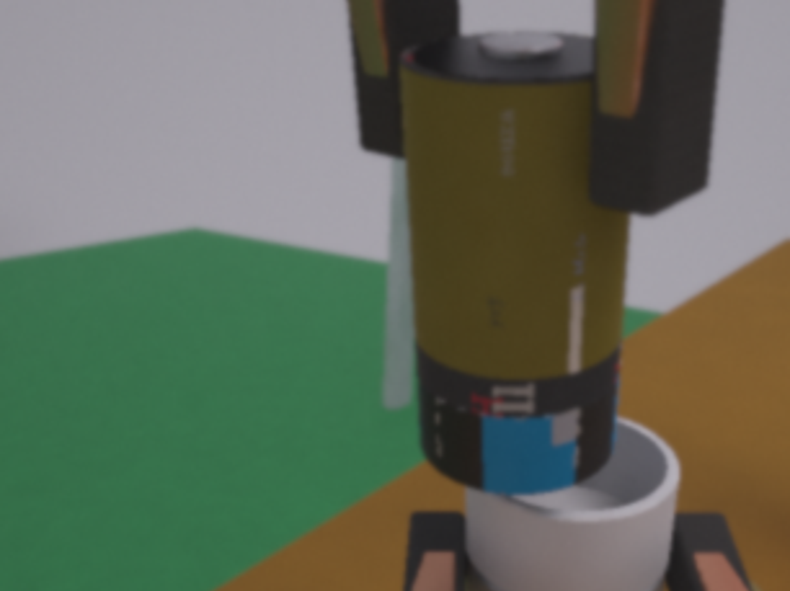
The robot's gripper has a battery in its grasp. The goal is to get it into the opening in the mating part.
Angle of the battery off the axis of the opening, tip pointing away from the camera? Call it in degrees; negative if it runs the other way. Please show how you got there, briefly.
Tip at x=516, y=438
50 mm back along its center line: x=520, y=52
If it were straight, that would be at x=531, y=46
The difference has a component of 4.8 px towards the camera
At about 1.3 px/mm, that's 4.8 / 1.3 = 3.7 mm
Its tail end leans asin(3.7 / 50) = 4° that way, so its tip points away from the camera
Answer: +4

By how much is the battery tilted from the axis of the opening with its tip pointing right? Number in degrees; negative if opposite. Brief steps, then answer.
Tip at x=516, y=438
50 mm back along its center line: x=520, y=52
If it were straight, that would be at x=531, y=46
The difference has a component of 9.9 px left
At about 9.16 px/mm, that's 9.9 / 9.16 = 1.1 mm
Its tail end leans asin(1.1 / 50) = 1° that way, so its tip points right
Answer: +1

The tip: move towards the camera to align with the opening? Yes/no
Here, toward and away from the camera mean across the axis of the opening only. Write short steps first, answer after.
Tip at x=516, y=438, opening at x=571, y=457
Gap along the axis ≈ 5.2 mm
Pushed straight in, it lands at x=515, y=471
Its miss has a component of 17.5 px towards the camera
Scale that way ≈ 3.79 px/mm
Offset = 17.5 / 3.79 = 4.6 mm
Answer: no
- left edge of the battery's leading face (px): x=420, y=434
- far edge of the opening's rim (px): x=572, y=412
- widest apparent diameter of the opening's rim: 191 px
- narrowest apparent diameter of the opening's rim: 98 px
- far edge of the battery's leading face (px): x=521, y=388
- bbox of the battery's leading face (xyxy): [420, 388, 614, 497]
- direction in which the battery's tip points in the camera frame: [0.02, 0.86, 0.50]
